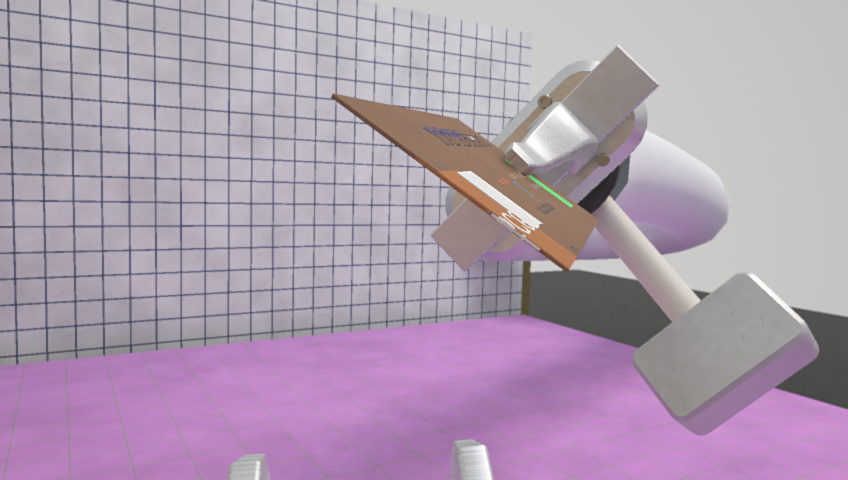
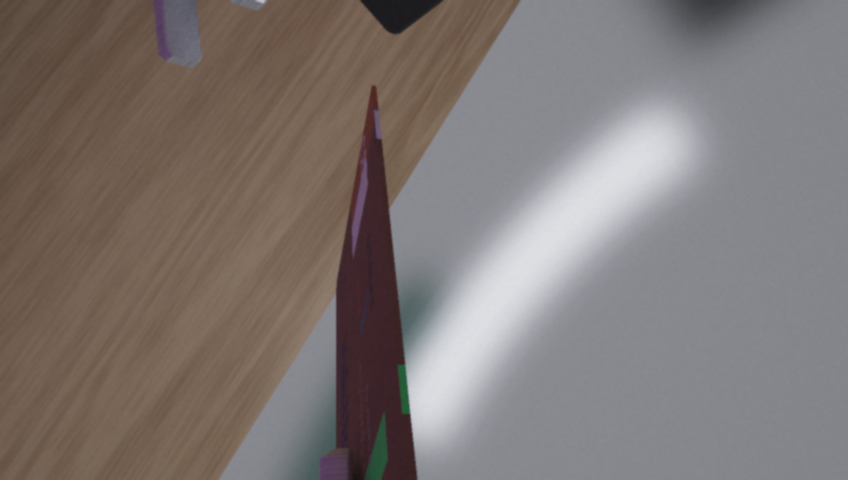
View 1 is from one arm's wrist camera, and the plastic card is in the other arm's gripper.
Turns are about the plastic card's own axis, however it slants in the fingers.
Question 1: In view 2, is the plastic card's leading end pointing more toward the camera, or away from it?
Away
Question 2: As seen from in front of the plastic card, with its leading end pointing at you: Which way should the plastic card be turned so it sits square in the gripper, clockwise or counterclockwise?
Clockwise
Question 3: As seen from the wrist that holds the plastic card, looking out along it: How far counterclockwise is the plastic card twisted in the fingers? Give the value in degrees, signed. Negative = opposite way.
-9.8
